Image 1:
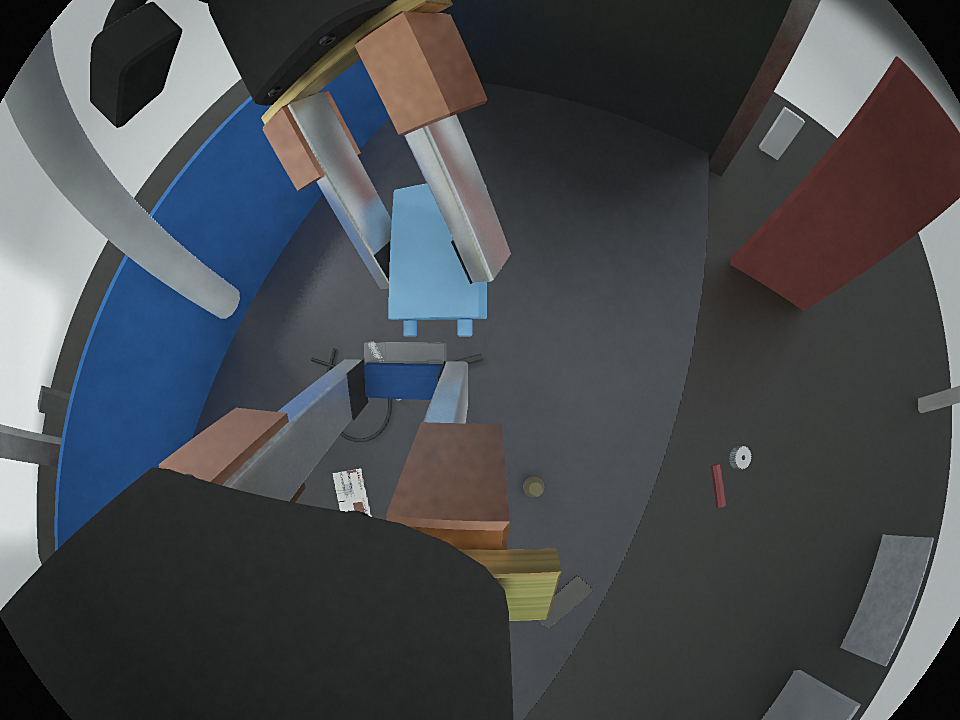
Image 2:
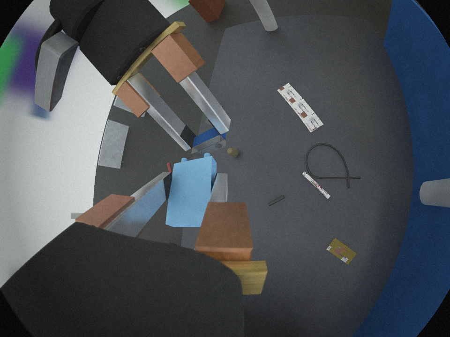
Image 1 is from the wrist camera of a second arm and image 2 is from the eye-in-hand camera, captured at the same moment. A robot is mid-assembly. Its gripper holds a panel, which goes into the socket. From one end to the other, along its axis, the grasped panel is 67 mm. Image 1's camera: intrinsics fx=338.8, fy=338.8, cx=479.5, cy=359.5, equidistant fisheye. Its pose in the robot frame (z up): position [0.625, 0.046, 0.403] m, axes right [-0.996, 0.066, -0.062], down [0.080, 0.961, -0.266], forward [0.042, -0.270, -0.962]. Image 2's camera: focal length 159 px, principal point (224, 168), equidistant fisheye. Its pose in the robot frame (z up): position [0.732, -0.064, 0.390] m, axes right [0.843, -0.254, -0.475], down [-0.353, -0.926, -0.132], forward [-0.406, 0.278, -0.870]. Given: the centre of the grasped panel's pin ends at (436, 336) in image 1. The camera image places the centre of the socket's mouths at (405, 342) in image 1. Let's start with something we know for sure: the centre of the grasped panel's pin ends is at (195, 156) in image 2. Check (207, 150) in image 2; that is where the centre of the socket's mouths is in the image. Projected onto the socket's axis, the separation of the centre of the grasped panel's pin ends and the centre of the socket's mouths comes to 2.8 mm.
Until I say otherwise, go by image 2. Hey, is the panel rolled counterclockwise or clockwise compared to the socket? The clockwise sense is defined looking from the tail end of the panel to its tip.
clockwise
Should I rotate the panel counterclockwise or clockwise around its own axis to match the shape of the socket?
counterclockwise
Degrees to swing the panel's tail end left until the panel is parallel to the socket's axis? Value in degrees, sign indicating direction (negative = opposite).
+2
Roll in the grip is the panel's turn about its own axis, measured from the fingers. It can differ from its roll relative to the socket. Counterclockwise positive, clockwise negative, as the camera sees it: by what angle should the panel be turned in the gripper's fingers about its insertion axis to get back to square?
-16°
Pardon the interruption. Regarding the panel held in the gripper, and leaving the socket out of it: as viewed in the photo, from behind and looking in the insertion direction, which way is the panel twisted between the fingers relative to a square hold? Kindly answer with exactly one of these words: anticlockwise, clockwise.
anticlockwise
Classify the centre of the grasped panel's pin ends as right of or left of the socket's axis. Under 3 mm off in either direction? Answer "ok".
left
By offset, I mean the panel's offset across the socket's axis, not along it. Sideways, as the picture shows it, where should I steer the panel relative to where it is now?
Further right
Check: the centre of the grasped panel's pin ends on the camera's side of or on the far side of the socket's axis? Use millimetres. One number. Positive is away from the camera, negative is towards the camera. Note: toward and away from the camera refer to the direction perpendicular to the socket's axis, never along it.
+9
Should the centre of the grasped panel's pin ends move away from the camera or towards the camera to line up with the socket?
towards
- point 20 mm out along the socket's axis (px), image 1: (406, 295)
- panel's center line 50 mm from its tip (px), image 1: (438, 221)
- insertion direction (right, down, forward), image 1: [-0.02, 0.99, 0.10]
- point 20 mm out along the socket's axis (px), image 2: (205, 168)
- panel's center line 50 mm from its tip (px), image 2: (190, 205)
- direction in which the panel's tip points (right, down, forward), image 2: [-0.01, -0.86, 0.51]
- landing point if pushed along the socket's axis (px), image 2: (195, 154)
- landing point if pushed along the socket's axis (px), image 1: (436, 343)
